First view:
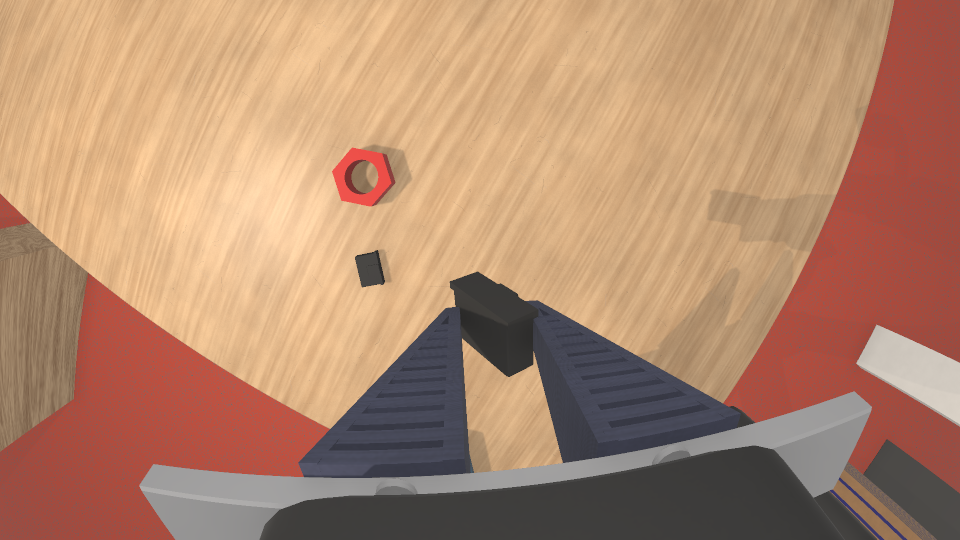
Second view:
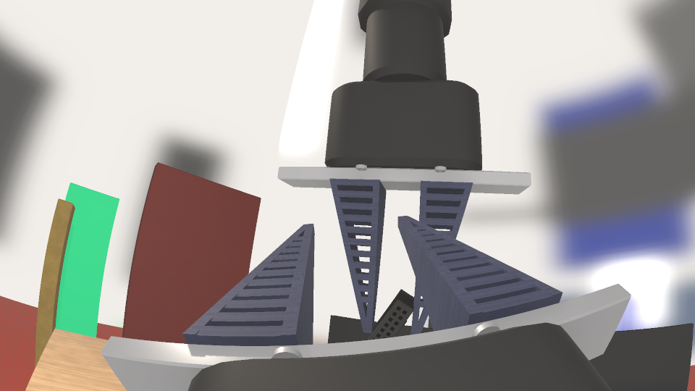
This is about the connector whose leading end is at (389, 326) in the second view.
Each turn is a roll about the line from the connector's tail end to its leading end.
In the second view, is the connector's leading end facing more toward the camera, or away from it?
toward
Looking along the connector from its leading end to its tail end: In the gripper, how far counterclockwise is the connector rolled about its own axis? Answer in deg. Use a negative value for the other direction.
-30
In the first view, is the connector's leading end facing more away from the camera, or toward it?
away
